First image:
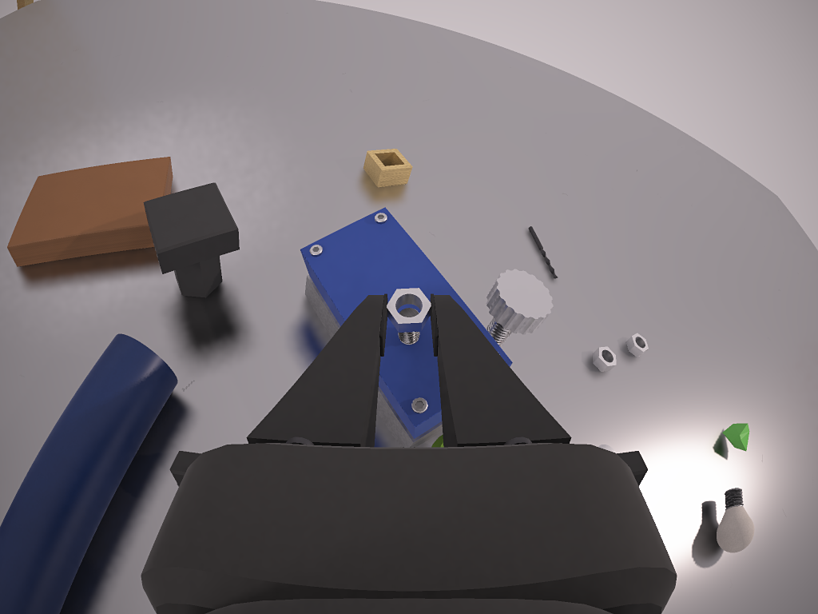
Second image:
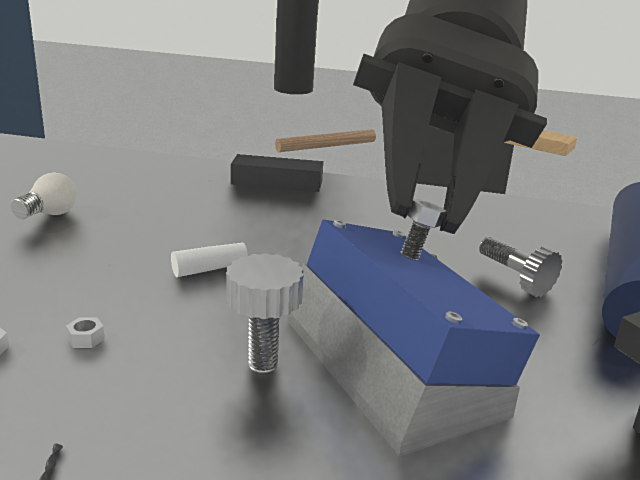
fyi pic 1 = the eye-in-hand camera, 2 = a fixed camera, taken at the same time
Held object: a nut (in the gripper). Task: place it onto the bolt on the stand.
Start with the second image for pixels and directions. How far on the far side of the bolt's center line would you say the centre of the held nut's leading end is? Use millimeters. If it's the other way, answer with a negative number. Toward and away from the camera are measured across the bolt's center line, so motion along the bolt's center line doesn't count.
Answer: 0
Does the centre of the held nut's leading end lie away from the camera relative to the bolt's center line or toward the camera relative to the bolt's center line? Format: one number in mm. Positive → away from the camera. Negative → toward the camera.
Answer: 0
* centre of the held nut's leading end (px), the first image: x=409, y=315
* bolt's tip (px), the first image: x=409, y=317
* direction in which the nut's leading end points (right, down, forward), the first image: [0.00, 0.48, 0.87]
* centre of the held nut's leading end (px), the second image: x=423, y=221
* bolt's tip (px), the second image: x=422, y=223
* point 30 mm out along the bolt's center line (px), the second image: x=450, y=153
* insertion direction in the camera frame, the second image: [-0.32, 0.90, 0.28]
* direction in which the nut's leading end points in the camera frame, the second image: [-0.32, 0.90, 0.28]
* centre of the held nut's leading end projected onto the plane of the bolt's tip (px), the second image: x=422, y=223
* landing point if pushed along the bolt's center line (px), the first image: x=409, y=317
